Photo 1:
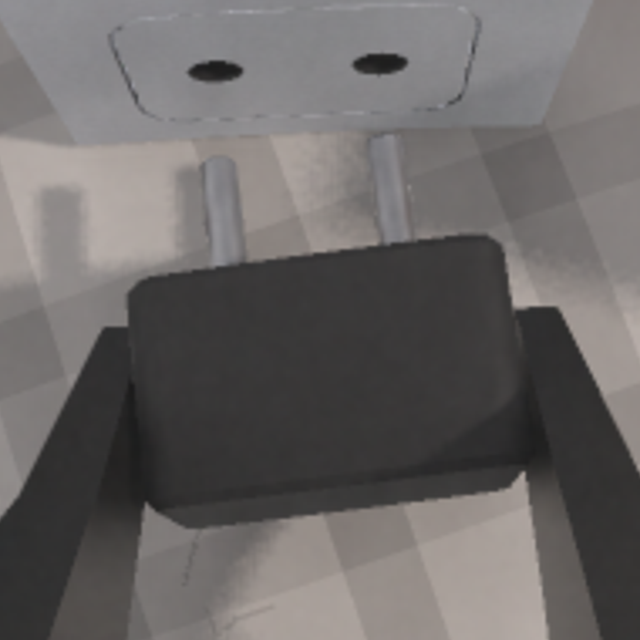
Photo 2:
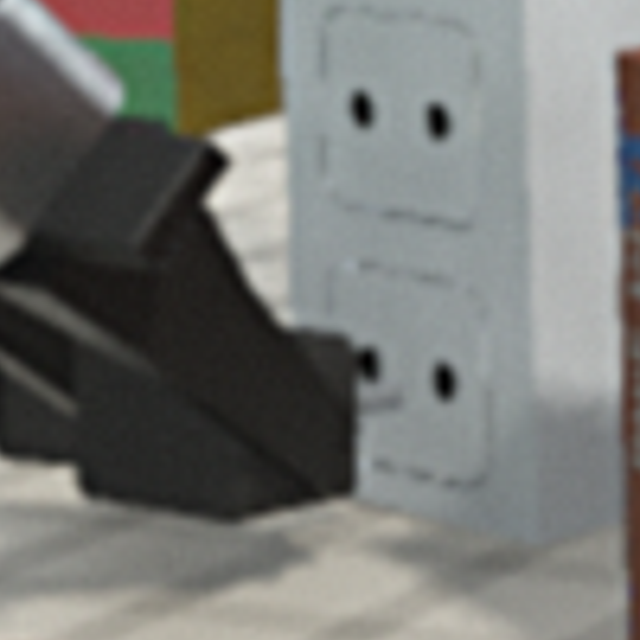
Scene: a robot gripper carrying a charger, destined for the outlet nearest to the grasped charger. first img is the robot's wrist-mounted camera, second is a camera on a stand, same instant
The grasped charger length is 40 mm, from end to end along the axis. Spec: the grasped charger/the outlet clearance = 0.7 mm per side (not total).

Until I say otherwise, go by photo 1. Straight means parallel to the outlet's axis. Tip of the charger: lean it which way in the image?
Right
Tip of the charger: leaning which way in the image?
Left
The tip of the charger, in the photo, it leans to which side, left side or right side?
left
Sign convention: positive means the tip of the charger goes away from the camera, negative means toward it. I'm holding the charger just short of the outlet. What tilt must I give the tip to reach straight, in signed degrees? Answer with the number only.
-3
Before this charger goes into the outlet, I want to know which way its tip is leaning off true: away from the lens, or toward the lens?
Away from the lens
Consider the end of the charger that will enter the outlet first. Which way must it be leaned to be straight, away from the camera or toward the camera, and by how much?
Toward the camera, 3°
